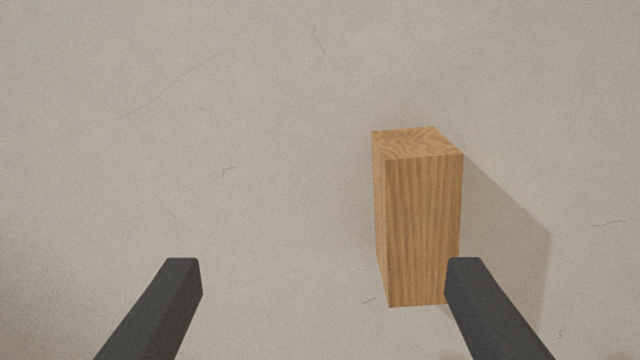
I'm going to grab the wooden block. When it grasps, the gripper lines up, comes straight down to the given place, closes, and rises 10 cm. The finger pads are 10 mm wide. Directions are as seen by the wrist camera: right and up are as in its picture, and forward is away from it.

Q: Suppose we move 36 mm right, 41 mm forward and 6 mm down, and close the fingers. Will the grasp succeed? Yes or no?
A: Yes

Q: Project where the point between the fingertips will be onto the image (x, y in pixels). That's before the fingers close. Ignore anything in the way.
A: [417, 264]

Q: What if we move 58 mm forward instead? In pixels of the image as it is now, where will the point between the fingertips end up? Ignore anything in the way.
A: [321, 242]

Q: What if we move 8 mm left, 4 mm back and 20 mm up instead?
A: [291, 204]
